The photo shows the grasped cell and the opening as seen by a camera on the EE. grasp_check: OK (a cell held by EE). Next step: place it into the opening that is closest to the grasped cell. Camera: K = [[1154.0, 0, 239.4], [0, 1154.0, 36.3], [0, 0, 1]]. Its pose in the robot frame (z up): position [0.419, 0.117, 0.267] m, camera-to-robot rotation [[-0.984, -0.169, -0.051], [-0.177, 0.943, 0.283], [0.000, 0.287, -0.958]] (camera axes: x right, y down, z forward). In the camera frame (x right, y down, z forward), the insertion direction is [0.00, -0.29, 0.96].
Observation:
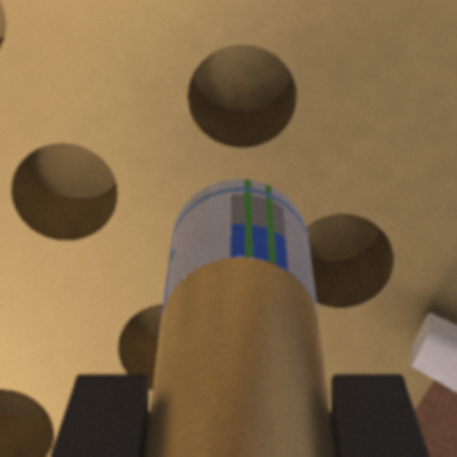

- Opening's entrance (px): (242, 97)
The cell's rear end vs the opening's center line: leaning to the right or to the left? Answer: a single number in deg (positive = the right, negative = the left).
0
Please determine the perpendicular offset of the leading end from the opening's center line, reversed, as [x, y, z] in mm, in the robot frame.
[-0.7, 1.1, 0.0]
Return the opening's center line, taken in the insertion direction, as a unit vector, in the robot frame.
[0.00, 0.00, -1.00]
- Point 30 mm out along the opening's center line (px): (242, 151)
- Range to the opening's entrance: 24.5 cm
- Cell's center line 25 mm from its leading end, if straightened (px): (239, 326)
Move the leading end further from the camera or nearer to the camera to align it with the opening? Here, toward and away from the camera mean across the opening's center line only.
Further
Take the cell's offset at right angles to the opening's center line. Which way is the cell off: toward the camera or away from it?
Toward the camera, 1.3 mm.
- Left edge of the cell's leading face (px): (171, 241)
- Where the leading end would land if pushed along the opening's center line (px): (239, 91)
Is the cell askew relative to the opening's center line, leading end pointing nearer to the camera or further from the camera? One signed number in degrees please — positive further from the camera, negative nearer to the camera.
0
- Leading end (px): (239, 241)
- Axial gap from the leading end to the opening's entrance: 69.3 mm
